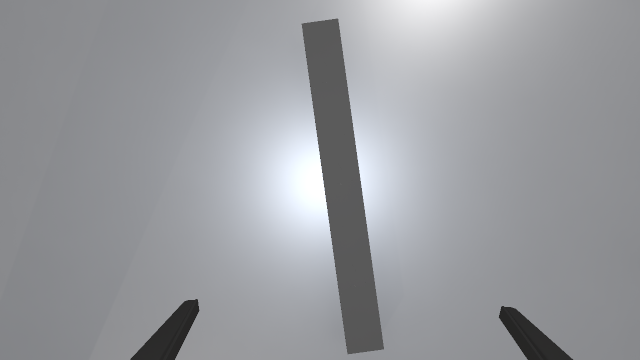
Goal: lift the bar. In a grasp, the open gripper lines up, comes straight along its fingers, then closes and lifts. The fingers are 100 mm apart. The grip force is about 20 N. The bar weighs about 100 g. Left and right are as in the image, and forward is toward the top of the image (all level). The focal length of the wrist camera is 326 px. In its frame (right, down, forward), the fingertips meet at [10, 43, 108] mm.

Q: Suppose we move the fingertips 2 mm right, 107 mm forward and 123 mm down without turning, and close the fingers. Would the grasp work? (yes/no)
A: no

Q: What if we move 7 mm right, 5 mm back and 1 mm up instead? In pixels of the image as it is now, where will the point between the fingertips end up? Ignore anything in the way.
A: [371, 325]

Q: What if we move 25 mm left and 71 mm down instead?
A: [293, 257]
